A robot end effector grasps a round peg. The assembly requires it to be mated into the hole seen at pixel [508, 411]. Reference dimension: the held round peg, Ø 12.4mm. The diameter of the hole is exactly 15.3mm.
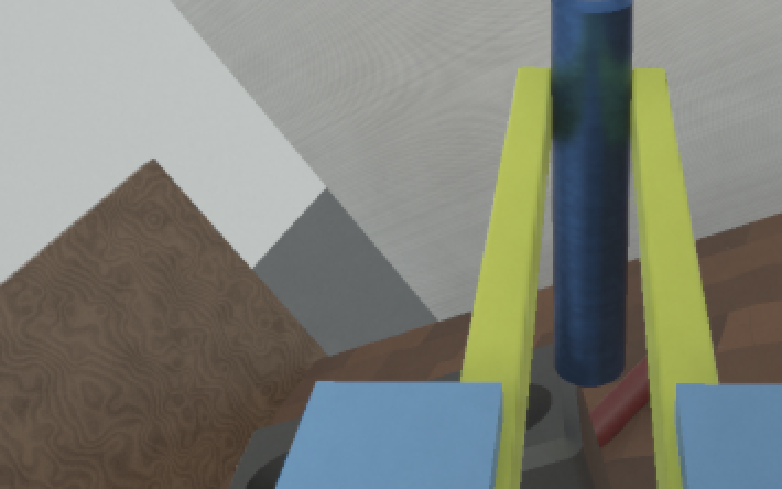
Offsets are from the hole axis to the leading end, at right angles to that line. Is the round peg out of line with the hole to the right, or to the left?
right
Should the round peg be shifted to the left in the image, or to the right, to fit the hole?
It should be shifted to the left.
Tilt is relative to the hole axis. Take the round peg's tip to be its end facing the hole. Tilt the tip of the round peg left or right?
Right
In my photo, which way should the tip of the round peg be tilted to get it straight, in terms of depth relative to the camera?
Toward the camera
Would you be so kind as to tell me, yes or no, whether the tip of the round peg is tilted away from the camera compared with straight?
Yes
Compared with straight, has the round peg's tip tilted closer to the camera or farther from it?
Farther from the camera.
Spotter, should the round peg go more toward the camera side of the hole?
Yes
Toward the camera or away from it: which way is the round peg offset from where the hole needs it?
Away
